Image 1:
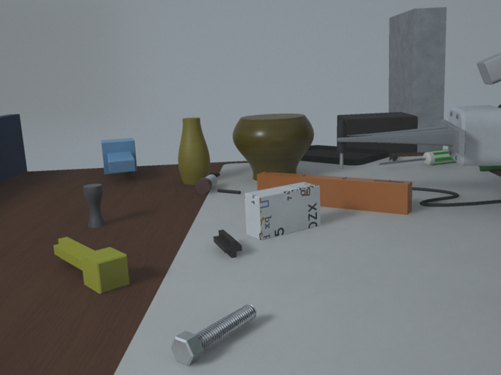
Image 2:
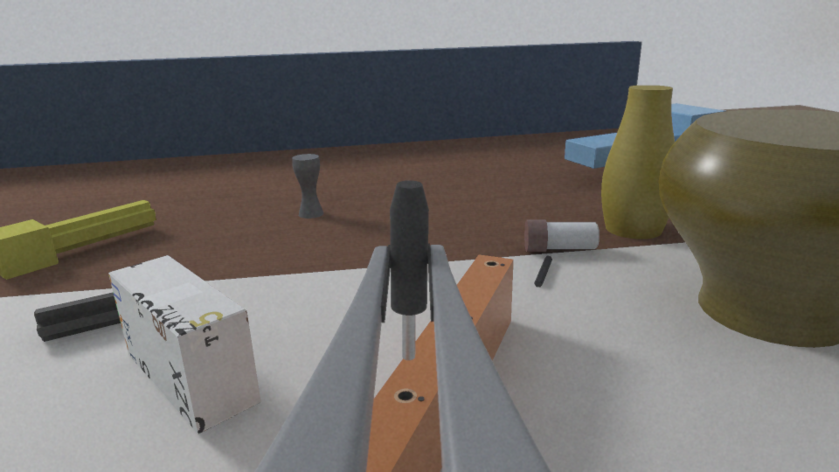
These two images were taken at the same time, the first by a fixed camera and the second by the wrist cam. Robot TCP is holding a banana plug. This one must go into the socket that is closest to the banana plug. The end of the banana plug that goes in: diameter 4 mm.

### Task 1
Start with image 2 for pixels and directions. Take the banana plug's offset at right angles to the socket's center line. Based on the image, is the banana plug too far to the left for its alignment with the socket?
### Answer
No
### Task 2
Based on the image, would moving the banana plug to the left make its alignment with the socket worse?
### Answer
No
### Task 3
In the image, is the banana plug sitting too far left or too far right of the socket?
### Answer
Right
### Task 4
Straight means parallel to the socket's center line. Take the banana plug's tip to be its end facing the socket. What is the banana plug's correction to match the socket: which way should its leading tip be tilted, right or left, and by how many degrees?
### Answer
Right, 2 degrees
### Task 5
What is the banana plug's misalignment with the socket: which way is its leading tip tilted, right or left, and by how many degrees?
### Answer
Left, 2 degrees
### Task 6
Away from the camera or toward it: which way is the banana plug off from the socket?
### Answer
away
